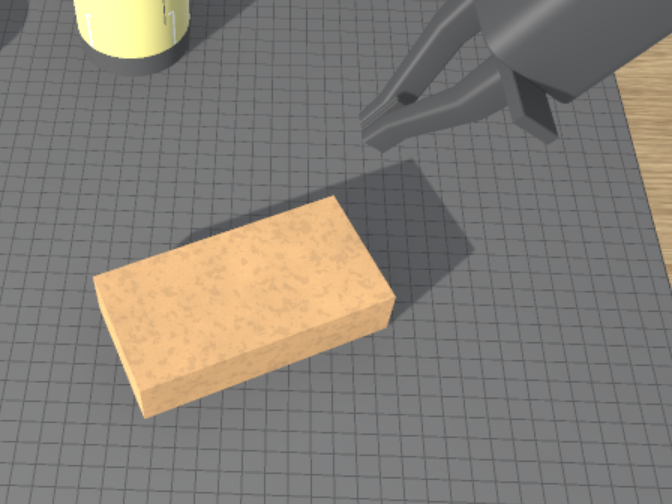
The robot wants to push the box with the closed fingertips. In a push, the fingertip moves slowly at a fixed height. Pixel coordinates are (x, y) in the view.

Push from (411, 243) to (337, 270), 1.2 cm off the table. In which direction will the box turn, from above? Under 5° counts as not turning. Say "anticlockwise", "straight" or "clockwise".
straight
